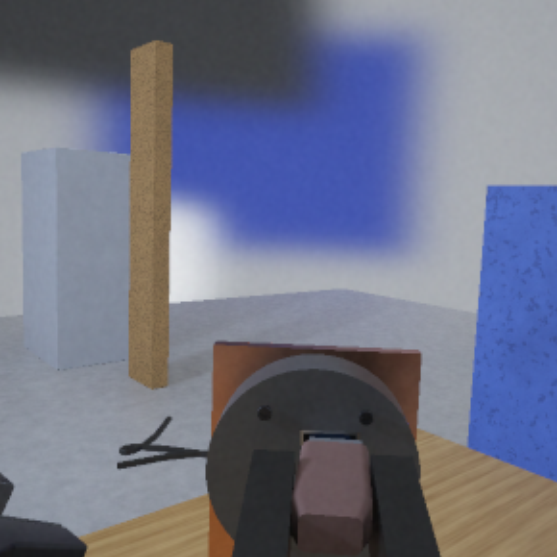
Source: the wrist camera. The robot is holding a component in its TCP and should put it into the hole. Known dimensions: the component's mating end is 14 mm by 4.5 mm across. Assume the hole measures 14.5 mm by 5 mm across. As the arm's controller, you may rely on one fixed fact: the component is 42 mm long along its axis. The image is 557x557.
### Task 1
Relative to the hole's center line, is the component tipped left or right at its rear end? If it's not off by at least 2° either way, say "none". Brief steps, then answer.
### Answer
Tip at (335, 446)
30 mm back along its center line: (331, 503)
If it were straight, that would be at (339, 503)
The difference has a component of 7.8 px left
At about 4.66 px/mm, that's 7.8 / 4.66 = 1.7 mm
Its rear end leans asin(1.7 / 30) = 3° that way, so its tip points right
Answer: left
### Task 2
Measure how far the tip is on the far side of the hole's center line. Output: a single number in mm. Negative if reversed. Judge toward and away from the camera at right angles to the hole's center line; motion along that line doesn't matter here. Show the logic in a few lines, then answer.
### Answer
Tip at (335, 446), hole at (329, 442)
Gap along the axis ≈ 3.1 mm
Pushed straight in, it lands at (334, 441)
Its miss has a component of 0.6 px to the near side
Scale that way ≈ 3.54 px/mm
Offset = 0.6 / 3.54 = 0.2 mm
Answer: -0.2
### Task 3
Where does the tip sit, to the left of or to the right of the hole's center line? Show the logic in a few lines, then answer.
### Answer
Tip at (335, 446), hole at (329, 442)
Gap along the axis ≈ 3.1 mm
Pushed straight in, it lands at (334, 441)
Its miss has a component of 5.0 px right
Scale that way ≈ 3.69 px/mm
Offset = 5.0 / 3.69 = 1.4 mm
Answer: right
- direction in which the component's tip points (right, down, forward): [0.06, -0.11, 0.99]
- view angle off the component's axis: 23°
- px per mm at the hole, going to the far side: 3.5
